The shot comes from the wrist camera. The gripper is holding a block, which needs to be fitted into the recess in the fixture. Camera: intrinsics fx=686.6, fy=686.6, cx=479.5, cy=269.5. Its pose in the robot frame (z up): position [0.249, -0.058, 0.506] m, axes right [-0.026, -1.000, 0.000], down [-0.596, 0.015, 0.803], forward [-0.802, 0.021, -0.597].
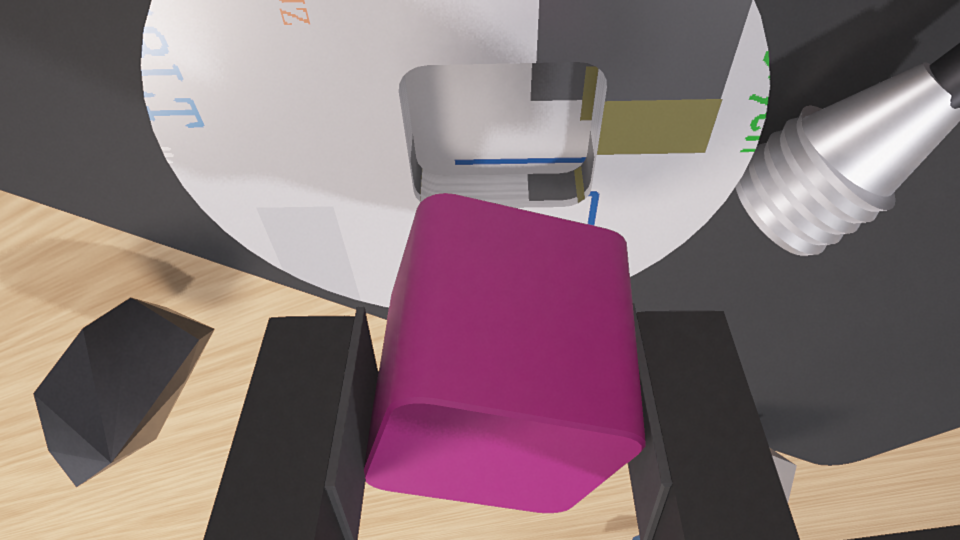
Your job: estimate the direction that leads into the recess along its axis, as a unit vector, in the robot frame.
[0.00, 0.00, -1.00]
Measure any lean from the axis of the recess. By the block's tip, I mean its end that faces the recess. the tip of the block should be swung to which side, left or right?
left
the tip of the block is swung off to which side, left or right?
right
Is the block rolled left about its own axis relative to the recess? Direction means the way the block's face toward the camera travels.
no
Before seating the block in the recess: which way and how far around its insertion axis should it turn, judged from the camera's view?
counterclockwise 17°
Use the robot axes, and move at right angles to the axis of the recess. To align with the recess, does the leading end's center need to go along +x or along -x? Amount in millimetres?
7.2 mm +x
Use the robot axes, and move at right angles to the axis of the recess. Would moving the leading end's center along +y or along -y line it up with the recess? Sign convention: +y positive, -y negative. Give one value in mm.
-0.5
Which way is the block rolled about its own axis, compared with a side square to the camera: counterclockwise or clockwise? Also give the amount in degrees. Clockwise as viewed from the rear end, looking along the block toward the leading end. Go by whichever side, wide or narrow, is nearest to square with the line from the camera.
15 degrees clockwise
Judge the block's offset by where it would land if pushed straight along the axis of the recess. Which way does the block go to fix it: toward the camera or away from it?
Toward the camera, 7.2 mm.
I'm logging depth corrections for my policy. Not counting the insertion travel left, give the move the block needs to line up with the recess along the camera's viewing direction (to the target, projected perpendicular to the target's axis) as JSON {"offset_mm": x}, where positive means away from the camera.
{"offset_mm": -7.2}
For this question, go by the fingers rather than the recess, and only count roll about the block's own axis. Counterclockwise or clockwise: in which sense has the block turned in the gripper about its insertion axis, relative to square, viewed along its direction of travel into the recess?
Clockwise
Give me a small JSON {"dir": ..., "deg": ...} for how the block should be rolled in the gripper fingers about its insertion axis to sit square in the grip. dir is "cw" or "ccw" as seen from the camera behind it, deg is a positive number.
{"dir": "ccw", "deg": 17}
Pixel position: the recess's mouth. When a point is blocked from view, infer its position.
(502, 143)
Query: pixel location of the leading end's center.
(501, 272)
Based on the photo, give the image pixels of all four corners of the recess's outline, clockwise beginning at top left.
(394, 65), (610, 61), (588, 206), (416, 209)
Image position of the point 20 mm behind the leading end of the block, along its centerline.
(496, 388)
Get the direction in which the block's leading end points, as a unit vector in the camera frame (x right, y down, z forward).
[0.06, -0.80, 0.60]
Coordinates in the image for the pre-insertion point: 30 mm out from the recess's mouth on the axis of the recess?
(506, 292)
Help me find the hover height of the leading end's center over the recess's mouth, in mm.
21.3
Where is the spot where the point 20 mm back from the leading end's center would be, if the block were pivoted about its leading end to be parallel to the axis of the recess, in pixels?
(504, 388)
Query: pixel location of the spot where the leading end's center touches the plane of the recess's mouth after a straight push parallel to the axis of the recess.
(499, 174)
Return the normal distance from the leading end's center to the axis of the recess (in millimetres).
7.2
